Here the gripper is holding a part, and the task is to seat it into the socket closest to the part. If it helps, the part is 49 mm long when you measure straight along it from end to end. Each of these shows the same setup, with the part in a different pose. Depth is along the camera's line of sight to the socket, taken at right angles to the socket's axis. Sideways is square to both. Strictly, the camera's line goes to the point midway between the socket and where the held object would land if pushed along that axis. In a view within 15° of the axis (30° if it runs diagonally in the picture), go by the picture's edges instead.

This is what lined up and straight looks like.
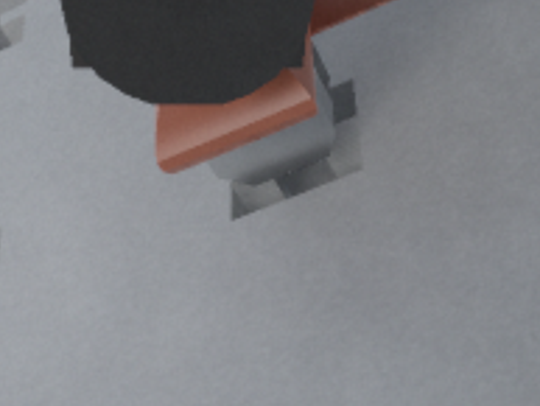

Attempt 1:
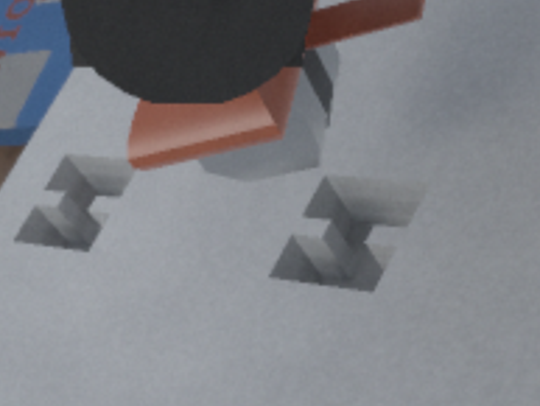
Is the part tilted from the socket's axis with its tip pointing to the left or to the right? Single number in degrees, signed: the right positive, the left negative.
-3
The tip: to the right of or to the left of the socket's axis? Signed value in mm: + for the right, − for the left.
0
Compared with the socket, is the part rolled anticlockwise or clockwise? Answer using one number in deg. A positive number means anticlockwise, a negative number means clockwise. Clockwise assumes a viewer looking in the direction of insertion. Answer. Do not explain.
20
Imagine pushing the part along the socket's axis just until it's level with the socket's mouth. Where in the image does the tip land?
(346, 229)
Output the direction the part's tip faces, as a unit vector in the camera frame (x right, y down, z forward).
[0.46, 0.52, 0.72]

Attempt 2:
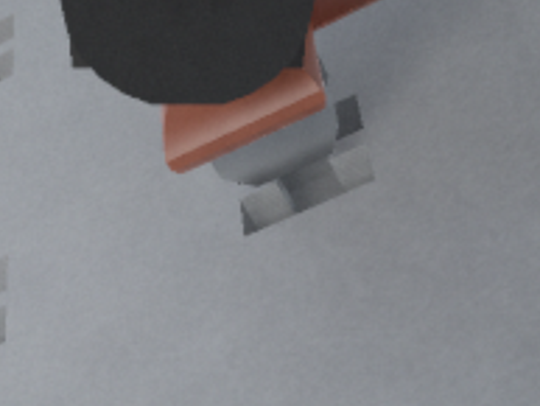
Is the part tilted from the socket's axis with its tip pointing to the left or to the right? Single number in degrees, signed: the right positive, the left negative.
0
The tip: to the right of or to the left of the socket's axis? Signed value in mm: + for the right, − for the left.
0
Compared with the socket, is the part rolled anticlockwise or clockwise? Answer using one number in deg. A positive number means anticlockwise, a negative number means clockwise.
0
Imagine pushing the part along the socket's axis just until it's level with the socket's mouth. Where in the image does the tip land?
(301, 164)
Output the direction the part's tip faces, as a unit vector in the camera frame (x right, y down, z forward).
[0.46, 0.52, 0.72]

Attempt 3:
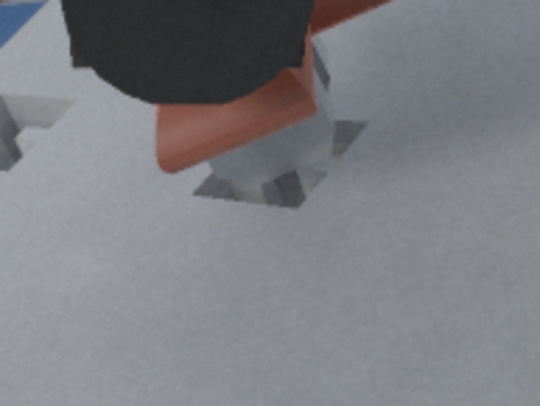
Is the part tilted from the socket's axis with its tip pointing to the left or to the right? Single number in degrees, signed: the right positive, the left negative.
8
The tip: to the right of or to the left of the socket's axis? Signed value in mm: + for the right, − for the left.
1
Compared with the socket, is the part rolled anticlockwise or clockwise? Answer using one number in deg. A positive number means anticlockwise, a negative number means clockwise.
34
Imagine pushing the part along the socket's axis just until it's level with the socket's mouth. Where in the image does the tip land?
(301, 176)
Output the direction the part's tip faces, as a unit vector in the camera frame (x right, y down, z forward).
[0.46, 0.52, 0.72]

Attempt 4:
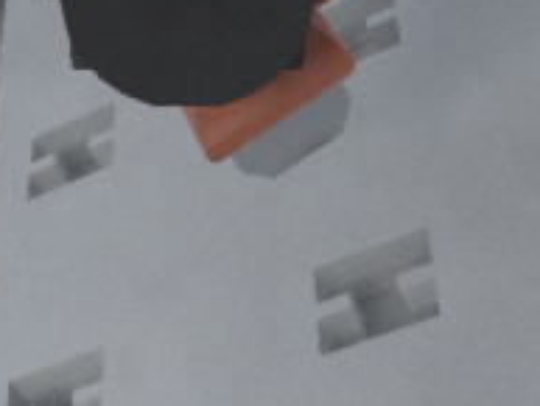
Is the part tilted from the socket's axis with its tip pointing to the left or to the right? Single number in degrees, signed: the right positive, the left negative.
2
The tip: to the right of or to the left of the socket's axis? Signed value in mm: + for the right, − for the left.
1
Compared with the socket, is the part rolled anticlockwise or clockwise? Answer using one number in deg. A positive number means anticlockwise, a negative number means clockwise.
17
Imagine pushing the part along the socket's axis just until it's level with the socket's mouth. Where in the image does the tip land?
(380, 288)
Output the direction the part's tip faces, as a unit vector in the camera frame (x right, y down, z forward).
[0.48, 0.49, 0.72]

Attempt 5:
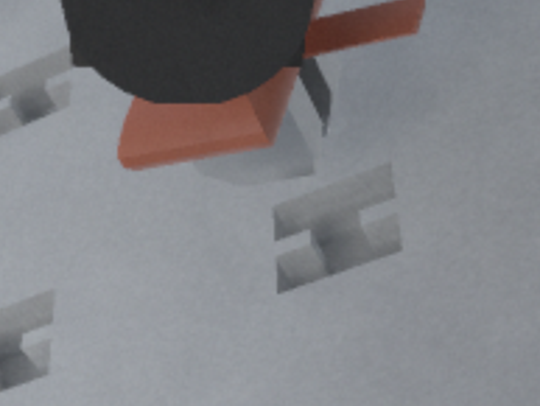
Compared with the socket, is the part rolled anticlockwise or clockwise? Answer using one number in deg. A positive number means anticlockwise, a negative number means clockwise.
-17
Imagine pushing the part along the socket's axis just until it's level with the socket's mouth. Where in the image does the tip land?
(336, 242)
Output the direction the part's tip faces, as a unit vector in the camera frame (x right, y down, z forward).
[0.44, 0.54, 0.72]

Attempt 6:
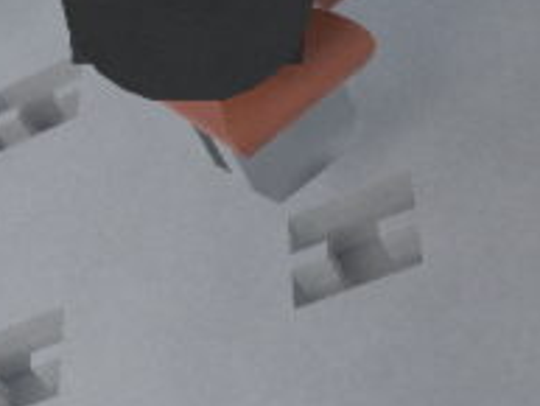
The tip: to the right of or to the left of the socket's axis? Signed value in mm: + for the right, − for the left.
-1
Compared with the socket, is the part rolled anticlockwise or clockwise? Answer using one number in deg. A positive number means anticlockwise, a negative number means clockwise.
31
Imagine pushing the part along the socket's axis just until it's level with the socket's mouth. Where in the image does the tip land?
(337, 243)
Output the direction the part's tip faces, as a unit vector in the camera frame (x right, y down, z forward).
[0.46, 0.60, 0.66]
